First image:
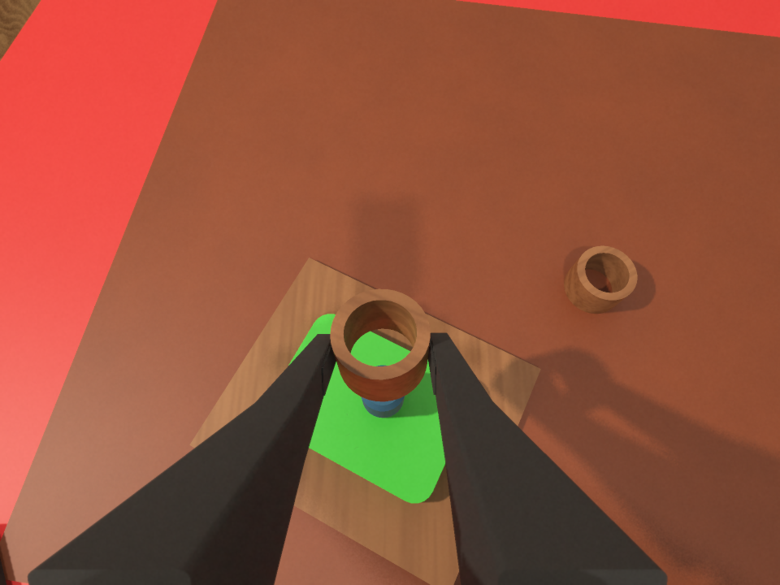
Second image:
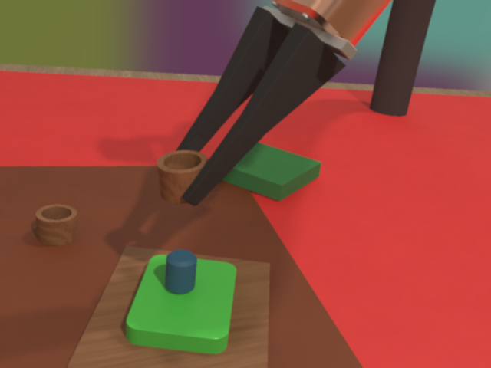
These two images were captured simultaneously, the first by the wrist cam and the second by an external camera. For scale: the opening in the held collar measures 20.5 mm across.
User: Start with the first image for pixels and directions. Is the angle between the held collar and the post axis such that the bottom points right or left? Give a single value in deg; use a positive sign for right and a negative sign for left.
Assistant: 2
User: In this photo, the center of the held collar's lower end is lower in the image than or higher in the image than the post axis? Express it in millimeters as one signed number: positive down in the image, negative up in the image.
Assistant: -0.9
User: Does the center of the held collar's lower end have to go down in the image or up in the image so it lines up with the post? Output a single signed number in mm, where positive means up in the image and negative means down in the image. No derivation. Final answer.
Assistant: -0.9
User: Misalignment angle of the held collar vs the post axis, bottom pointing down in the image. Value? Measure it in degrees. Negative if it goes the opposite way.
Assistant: 8
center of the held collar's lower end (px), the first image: [382, 358]
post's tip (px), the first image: [382, 386]
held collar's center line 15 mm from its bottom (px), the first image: [380, 337]
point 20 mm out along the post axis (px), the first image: [382, 376]
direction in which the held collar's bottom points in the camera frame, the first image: [0.02, 0.50, 0.86]
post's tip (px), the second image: [182, 255]
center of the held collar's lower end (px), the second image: [184, 191]
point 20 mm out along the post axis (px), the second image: [184, 225]
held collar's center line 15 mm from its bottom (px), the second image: [183, 167]
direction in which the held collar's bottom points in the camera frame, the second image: [0.02, 0.87, 0.48]
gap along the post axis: 41.5 mm
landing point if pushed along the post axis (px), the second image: [180, 255]
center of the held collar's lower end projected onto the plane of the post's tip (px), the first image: [383, 384]
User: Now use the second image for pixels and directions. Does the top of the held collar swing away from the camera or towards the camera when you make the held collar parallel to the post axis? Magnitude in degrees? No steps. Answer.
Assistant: away, 5°
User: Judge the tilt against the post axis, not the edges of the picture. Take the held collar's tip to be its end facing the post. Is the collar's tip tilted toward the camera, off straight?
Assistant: No.
